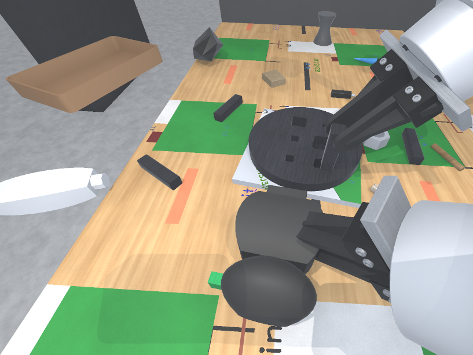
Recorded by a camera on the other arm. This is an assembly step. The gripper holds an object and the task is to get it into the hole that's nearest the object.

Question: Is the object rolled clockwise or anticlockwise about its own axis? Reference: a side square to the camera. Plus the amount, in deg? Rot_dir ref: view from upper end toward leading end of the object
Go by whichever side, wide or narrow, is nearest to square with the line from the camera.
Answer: 8° anticlockwise
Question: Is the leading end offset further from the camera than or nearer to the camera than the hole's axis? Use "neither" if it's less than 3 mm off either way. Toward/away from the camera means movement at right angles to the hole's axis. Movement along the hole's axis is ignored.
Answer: neither
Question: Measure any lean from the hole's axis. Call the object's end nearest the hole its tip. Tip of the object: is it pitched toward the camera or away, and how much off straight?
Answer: Away, 7°
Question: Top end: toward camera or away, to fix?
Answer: away
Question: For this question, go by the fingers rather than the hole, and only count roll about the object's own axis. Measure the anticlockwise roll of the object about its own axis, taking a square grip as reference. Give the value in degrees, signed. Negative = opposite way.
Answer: -27
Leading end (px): [326, 166]
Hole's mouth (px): [320, 163]
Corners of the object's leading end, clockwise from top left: [321, 160], [333, 162], [332, 172], [319, 169]
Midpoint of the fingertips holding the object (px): [331, 140]
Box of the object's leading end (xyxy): [319, 160, 333, 172]
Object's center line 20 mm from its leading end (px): [331, 152]
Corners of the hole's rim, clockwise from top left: [314, 158], [327, 160], [326, 169], [313, 167]
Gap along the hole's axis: 1 mm
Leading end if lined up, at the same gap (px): [320, 163]
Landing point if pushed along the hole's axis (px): [326, 166]
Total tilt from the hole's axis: 7°
